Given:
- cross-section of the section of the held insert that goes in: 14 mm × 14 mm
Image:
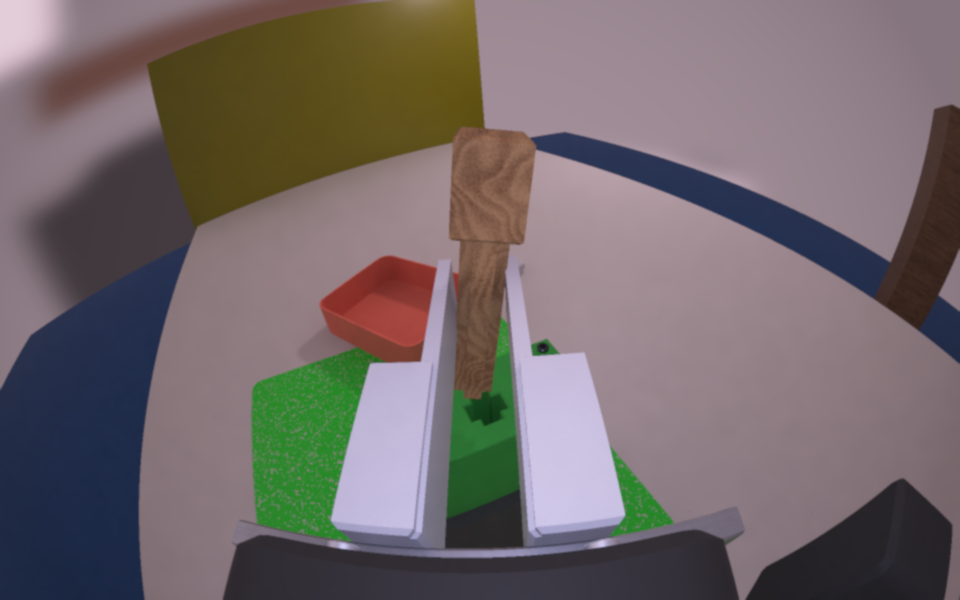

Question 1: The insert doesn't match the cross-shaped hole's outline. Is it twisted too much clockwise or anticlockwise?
clockwise
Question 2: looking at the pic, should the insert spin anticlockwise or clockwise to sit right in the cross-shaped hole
anticlockwise
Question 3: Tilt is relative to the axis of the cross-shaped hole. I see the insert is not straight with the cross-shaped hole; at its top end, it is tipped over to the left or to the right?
It is tipped to the right.
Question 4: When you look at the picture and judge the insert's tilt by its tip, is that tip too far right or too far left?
The tip is too far left.
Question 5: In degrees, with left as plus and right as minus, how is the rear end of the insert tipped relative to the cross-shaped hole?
-9°
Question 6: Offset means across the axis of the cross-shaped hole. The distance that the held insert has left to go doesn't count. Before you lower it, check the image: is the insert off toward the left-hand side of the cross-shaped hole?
Yes
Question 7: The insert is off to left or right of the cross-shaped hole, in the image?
Left
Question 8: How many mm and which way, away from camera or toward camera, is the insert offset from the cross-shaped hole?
1.4 mm away from the camera.
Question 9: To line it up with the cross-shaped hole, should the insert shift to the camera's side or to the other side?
the camera's side
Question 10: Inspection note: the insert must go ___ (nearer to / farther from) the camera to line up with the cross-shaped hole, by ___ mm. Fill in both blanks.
Nearer to, 1.4 mm
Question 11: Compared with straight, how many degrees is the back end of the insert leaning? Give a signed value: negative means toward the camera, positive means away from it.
+3°
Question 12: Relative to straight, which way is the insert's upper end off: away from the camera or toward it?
Its upper end is off away from the camera.
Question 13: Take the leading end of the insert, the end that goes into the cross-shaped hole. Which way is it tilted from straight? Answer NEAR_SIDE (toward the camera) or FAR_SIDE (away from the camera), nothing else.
NEAR_SIDE
